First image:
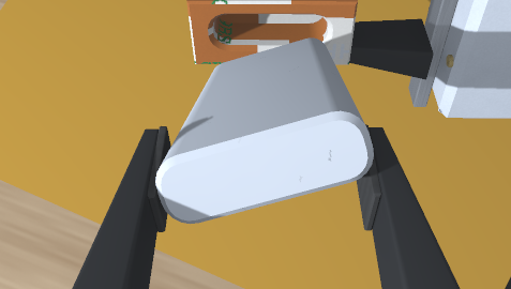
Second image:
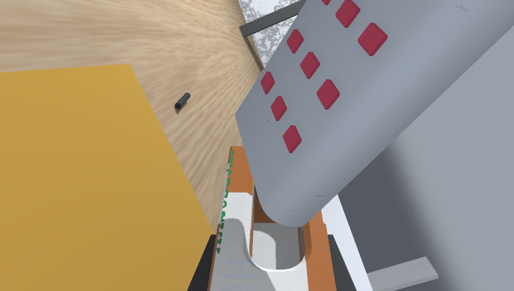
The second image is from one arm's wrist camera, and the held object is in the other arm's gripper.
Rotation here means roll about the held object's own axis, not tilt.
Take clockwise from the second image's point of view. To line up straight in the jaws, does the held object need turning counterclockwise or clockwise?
clockwise
